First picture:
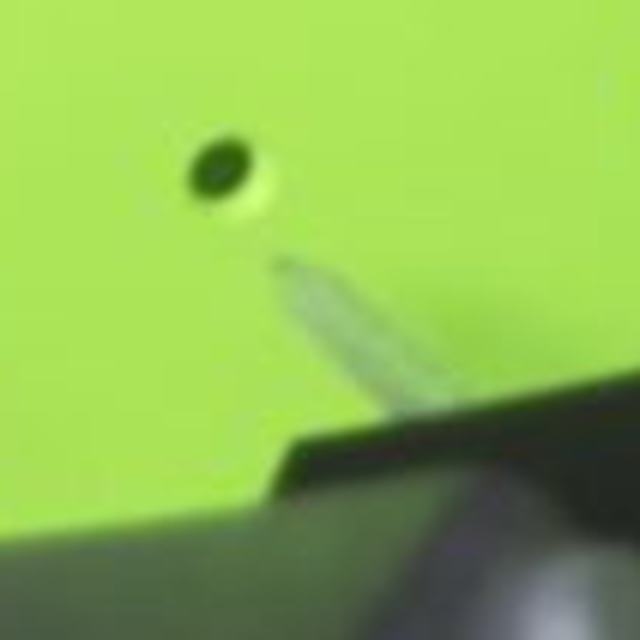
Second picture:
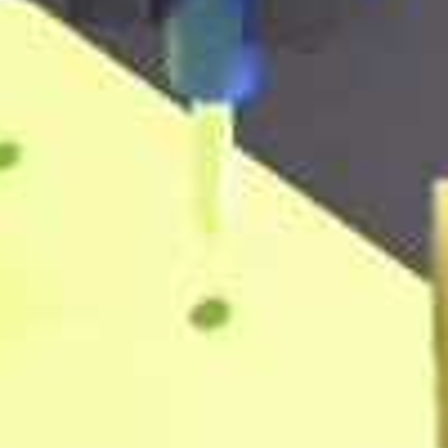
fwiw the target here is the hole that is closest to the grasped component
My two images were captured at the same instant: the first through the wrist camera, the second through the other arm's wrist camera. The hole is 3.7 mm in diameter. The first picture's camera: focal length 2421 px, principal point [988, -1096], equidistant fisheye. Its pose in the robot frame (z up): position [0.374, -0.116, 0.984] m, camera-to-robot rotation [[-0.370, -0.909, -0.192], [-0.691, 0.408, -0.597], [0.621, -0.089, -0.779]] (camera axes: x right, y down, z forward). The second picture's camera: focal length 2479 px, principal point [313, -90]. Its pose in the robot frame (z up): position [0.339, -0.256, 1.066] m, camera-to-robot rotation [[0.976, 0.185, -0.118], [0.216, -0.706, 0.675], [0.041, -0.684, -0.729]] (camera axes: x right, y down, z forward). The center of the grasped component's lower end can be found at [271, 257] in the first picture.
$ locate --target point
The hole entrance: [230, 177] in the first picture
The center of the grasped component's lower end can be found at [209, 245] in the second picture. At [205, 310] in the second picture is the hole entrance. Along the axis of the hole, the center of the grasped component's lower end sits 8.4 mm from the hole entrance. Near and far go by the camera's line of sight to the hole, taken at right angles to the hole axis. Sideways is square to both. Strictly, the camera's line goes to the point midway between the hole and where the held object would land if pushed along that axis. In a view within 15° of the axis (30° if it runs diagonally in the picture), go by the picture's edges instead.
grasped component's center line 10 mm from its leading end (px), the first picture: [356, 339]
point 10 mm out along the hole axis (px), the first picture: [306, 250]
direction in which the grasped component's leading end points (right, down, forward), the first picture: [-0.62, 0.09, 0.78]
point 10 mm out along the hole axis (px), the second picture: [206, 248]
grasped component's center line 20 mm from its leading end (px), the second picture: [211, 109]
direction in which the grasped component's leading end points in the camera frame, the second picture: [-0.04, 0.68, 0.73]
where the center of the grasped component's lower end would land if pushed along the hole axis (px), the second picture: [208, 297]
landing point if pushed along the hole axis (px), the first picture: [209, 195]
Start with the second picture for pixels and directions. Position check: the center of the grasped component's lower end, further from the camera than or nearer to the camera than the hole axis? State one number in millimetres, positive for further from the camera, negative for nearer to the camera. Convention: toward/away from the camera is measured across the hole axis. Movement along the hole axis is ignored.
1.5
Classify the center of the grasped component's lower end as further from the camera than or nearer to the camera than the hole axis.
further
